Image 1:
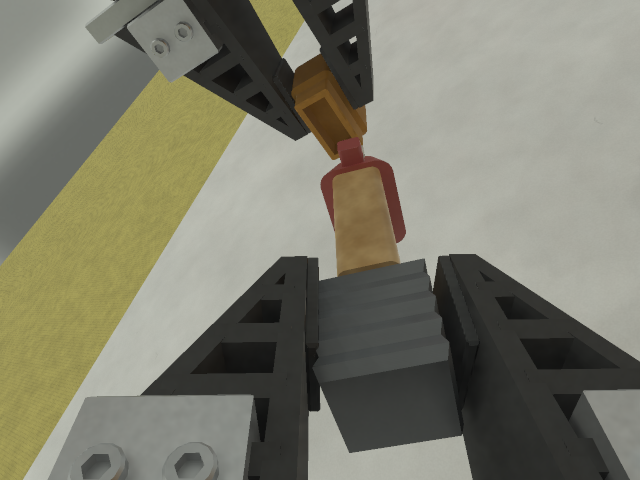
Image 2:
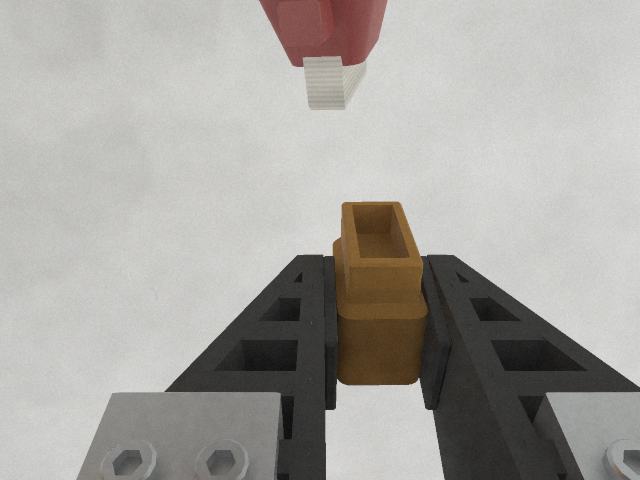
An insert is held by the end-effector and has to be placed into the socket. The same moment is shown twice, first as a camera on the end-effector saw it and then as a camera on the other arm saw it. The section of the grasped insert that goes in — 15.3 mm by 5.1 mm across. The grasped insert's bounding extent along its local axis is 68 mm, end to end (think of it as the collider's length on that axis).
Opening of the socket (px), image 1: (329, 127)
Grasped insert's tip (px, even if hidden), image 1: (359, 173)
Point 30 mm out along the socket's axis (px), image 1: (327, 193)
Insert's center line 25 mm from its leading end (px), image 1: (367, 229)
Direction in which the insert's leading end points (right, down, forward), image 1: [0.00, -0.57, 0.82]
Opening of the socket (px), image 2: (378, 228)
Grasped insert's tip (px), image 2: (340, 91)
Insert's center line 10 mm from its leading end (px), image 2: (334, 19)
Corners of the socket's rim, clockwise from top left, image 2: (351, 205), (392, 204), (410, 257), (360, 258)
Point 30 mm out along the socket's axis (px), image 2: (391, 27)
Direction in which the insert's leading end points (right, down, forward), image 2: [0.10, 0.82, 0.57]
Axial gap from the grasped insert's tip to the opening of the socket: 20.7 mm
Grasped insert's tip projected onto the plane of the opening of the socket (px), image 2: (337, 215)
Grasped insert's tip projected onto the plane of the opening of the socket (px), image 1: (357, 130)

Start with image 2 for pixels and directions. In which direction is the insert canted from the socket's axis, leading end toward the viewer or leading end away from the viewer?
Away

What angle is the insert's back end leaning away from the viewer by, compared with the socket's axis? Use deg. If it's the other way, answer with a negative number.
-6

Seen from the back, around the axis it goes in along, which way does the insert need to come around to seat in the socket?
Counterclockwise

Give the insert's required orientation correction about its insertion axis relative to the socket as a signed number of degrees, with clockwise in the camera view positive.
-17°

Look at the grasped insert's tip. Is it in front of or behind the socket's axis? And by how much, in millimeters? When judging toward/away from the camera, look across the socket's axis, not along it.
4.1 mm behind

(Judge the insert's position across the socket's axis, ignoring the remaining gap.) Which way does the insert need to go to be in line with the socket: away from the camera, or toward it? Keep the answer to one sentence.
It needs to go toward the camera.

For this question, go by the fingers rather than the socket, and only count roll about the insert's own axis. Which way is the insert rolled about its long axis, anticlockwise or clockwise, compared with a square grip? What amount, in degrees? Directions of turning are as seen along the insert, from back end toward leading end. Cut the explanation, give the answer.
15° anticlockwise

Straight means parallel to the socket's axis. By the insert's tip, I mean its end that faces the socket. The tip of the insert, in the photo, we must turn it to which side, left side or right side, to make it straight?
left

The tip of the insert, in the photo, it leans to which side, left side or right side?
right

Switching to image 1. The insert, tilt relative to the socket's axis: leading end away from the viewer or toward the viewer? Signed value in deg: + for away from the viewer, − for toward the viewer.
+8
